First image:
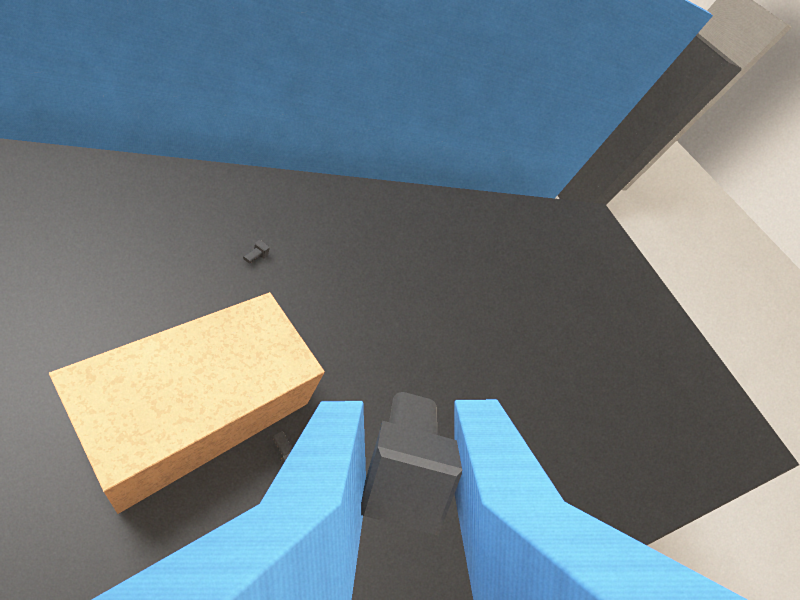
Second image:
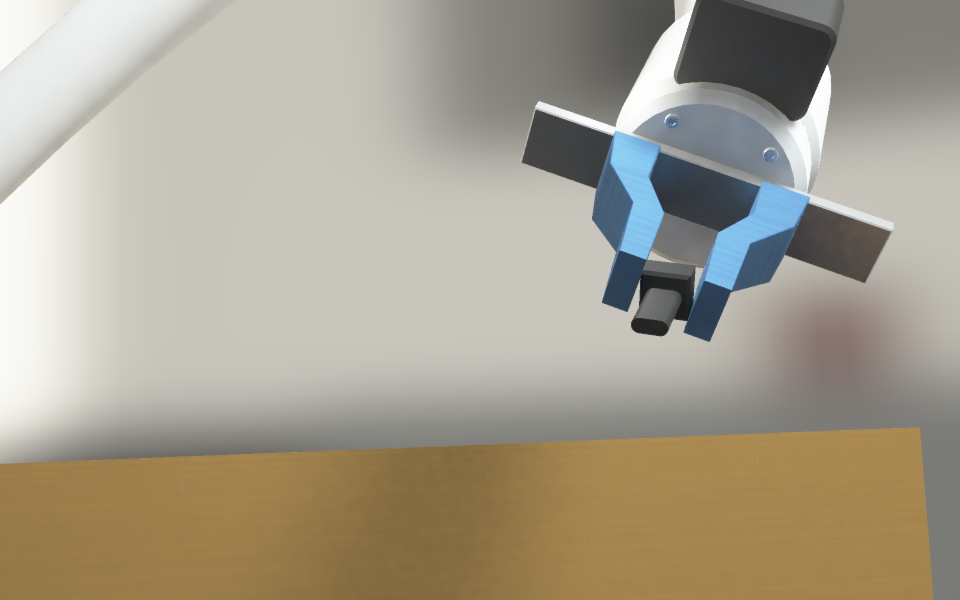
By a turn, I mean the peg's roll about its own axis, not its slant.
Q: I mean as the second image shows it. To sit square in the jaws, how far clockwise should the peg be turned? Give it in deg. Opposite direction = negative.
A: 16
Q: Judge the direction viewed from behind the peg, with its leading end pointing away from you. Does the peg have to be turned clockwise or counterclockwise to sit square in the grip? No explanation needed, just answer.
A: Counterclockwise
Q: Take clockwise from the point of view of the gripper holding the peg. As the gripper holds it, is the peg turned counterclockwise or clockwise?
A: Clockwise
